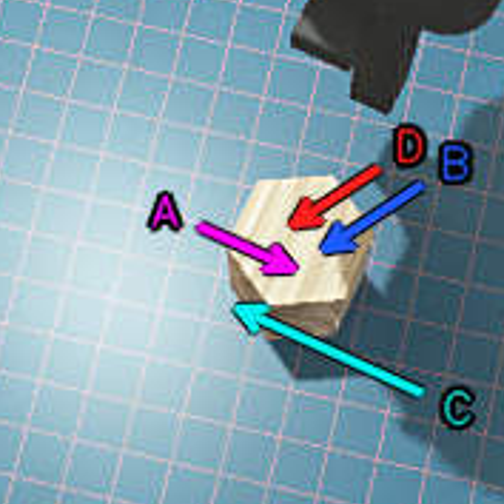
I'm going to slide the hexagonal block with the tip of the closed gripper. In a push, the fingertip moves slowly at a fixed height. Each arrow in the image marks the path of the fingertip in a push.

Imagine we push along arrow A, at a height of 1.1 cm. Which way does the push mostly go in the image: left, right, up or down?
right

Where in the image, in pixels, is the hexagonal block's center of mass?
[298, 261]

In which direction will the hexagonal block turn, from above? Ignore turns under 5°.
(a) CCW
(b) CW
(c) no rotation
c
